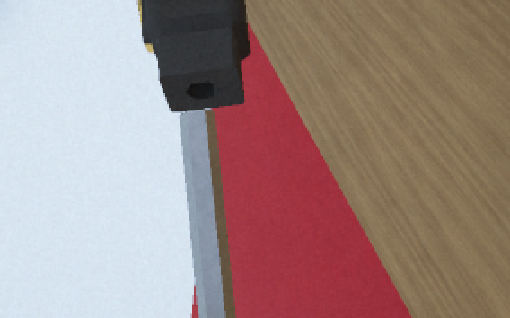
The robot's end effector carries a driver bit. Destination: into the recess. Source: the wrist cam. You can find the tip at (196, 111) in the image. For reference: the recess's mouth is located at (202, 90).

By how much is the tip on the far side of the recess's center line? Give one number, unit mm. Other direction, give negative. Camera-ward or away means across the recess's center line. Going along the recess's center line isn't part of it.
-7.0
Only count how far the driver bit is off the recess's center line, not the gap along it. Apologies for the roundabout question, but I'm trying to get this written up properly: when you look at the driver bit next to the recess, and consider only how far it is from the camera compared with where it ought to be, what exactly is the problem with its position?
It's too close to the camera
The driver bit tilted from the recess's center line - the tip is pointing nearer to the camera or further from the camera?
nearer
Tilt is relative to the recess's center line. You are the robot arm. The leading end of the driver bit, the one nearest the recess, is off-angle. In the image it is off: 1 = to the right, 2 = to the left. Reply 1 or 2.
2
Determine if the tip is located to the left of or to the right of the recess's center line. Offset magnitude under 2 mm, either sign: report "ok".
ok
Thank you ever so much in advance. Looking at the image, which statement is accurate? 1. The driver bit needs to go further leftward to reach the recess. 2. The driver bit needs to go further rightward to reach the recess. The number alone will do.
2
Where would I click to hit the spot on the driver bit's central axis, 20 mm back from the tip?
(211, 264)
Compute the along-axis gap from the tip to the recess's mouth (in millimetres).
7.4 mm
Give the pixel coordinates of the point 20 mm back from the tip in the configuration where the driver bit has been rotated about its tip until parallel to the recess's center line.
(205, 254)
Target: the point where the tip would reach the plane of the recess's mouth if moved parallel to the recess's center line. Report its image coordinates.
(193, 64)
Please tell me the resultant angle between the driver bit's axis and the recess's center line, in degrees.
22 degrees
